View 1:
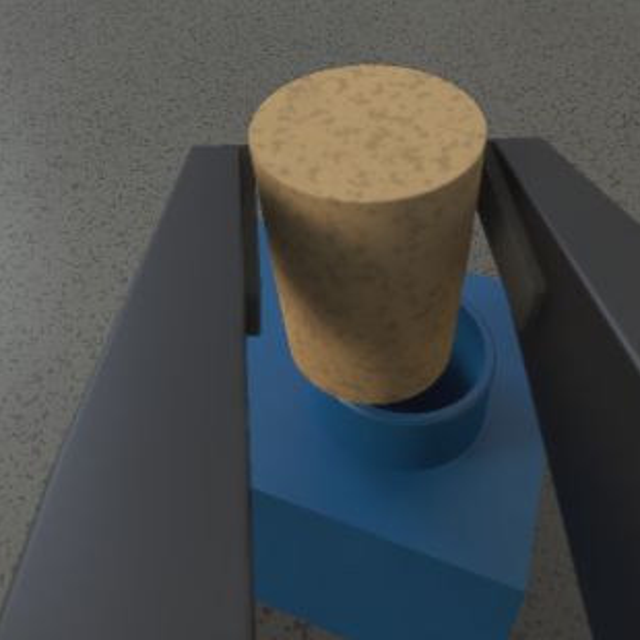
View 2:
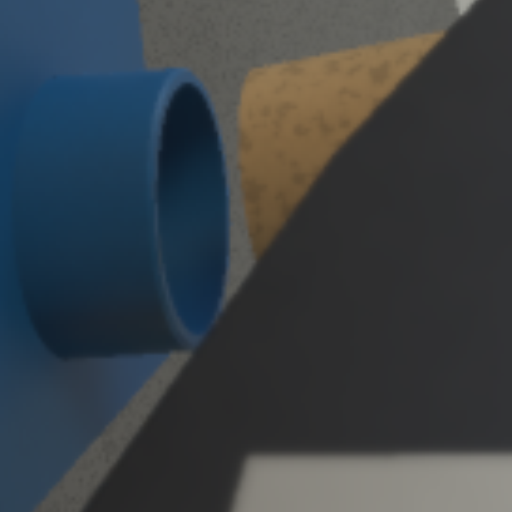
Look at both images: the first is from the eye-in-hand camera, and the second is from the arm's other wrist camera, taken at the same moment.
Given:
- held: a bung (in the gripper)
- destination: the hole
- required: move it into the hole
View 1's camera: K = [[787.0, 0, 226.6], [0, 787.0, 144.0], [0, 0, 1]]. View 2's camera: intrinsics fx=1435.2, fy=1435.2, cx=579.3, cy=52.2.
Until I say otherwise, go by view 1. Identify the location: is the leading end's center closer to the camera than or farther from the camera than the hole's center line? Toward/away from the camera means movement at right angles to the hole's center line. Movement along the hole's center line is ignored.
closer
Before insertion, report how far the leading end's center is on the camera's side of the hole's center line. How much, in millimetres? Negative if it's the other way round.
6
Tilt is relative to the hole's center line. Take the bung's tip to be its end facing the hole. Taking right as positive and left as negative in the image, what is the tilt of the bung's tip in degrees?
3°
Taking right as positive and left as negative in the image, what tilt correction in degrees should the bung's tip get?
-3°
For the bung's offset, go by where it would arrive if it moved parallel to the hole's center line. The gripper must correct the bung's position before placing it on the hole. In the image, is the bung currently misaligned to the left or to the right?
To the left
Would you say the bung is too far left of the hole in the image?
Yes
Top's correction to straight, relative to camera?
2° toward the camera.
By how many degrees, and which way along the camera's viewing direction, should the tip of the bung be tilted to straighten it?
2° away from the camera
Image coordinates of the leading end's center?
[368, 335]
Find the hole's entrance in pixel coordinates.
[400, 341]
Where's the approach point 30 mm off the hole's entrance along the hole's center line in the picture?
[417, 177]
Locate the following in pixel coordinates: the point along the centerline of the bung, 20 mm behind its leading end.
[366, 217]
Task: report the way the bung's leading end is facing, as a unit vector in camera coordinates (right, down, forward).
[0.12, 0.80, 0.59]
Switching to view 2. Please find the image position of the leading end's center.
[270, 186]
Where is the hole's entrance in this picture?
[195, 207]
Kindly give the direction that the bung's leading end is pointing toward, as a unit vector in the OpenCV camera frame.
[-0.99, 0.13, -0.01]
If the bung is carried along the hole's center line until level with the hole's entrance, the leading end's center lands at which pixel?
[170, 193]
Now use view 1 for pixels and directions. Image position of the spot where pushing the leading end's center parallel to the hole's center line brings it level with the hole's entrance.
[366, 375]
